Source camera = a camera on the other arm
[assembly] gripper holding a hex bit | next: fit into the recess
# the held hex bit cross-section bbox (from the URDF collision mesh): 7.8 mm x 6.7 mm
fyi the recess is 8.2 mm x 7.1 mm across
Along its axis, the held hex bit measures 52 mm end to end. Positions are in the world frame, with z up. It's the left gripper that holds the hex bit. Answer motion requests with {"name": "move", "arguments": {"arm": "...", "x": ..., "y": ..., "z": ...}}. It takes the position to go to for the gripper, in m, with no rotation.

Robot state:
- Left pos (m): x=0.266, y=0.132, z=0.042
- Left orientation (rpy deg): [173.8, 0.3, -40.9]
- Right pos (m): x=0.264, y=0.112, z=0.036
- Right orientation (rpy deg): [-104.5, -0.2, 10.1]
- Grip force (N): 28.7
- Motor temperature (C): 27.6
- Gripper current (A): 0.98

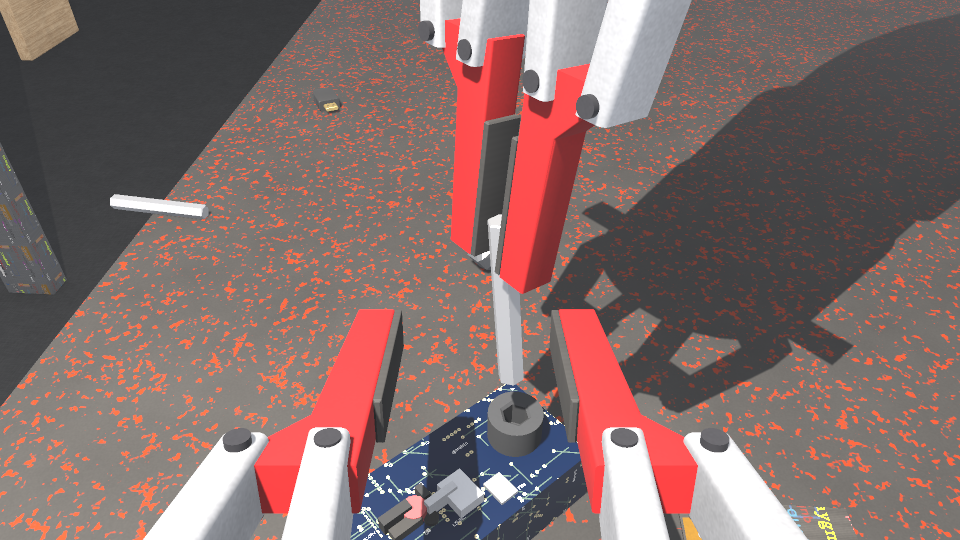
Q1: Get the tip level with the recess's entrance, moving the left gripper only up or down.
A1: {"name": "move", "arguments": {"arm": "left", "x": 0.266, "y": 0.132, "z": 0.027}}

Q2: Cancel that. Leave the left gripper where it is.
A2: {"name": "move", "arguments": {"arm": "left", "x": 0.266, "y": 0.132, "z": 0.042}}
